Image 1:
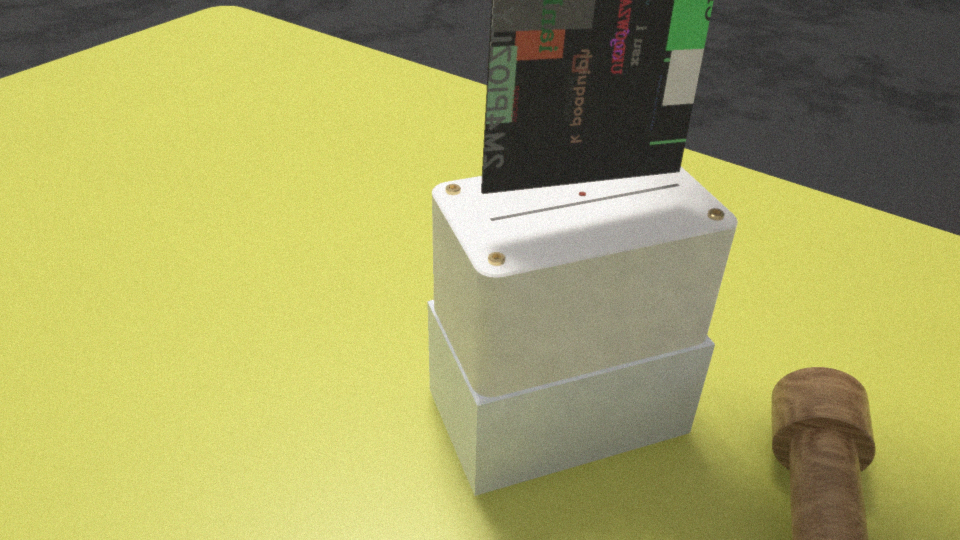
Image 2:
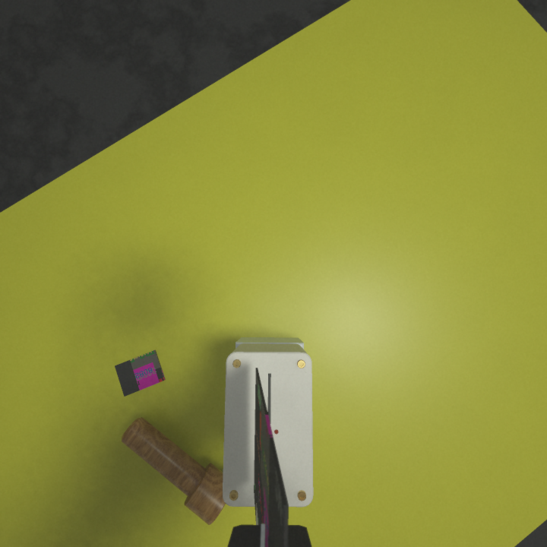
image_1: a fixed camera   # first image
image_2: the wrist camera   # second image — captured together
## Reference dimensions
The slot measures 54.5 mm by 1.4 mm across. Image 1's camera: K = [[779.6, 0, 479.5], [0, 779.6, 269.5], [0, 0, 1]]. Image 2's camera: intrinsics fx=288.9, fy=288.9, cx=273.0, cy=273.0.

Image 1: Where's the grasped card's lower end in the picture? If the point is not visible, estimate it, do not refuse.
(584, 182)
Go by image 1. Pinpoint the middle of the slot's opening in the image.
(588, 201)
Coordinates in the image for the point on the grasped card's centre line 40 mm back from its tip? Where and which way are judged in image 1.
(606, 15)
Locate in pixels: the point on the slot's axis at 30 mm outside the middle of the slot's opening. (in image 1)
(601, 94)
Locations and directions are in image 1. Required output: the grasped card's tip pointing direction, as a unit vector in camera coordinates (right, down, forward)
[-0.05, 0.86, 0.51]
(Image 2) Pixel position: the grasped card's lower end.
(255, 428)
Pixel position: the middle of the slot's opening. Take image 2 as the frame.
(269, 431)
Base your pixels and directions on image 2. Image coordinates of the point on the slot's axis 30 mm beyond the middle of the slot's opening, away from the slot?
(268, 463)
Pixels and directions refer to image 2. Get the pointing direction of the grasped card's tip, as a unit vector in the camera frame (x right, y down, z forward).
[-0.11, 0.06, 0.99]
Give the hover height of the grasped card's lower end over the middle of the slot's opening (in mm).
10.3 mm
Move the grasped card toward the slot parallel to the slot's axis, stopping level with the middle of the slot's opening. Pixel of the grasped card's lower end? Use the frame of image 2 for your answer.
(256, 420)
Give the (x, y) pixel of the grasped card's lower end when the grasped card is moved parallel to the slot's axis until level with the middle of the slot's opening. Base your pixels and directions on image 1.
(580, 217)
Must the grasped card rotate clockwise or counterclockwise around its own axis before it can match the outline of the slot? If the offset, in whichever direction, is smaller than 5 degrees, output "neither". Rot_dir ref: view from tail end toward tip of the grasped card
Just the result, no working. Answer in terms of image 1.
neither
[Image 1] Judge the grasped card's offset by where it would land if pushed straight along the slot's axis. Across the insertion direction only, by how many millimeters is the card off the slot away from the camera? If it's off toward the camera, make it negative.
-7.8 mm
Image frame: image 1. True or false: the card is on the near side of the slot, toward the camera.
True
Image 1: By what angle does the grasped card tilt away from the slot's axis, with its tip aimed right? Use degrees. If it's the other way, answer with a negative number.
0
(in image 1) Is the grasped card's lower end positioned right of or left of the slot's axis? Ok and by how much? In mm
Left, 1.5 mm
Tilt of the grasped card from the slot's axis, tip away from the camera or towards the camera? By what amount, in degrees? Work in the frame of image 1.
Towards, 7 degrees
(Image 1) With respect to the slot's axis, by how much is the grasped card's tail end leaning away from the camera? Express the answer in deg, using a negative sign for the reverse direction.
7
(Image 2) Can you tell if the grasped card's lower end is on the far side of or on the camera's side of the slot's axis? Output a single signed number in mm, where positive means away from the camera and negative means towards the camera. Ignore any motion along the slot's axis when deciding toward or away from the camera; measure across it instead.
-4.8
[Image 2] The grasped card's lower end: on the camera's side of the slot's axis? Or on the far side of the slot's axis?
Camera's side
